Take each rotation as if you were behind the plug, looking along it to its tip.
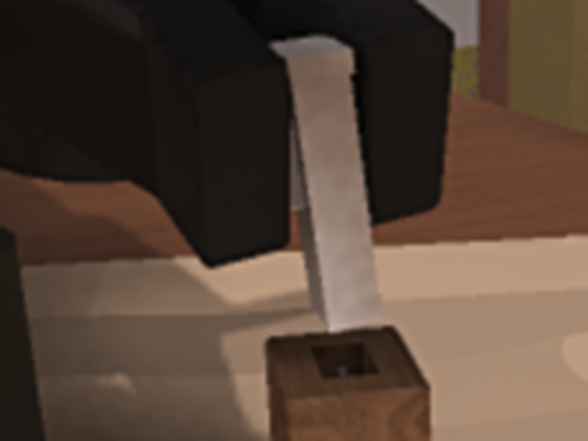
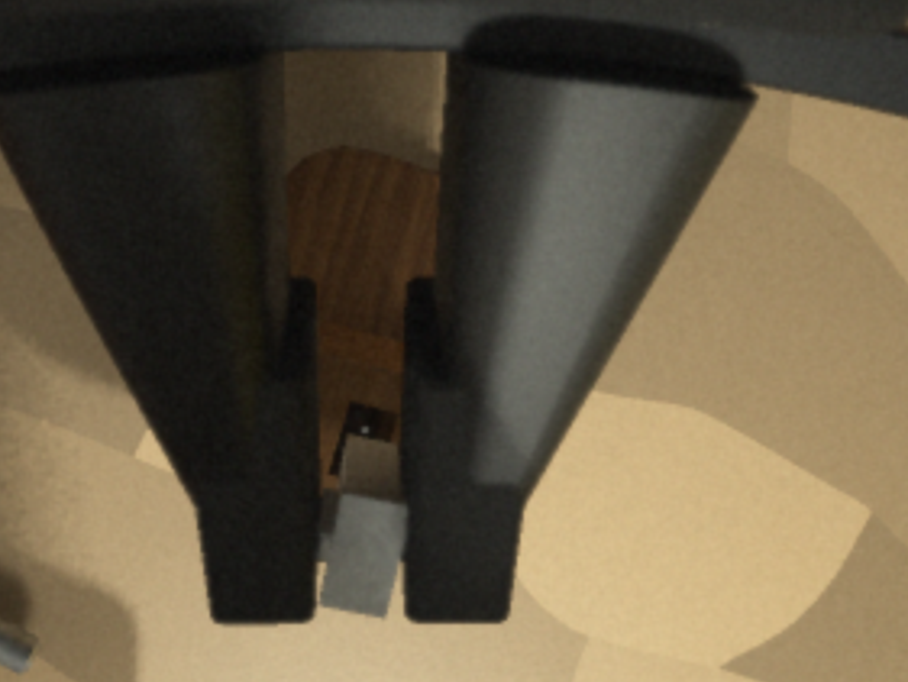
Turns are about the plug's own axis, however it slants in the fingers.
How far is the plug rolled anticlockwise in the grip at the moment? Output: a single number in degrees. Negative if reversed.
-12
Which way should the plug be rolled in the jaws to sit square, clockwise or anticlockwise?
Anticlockwise
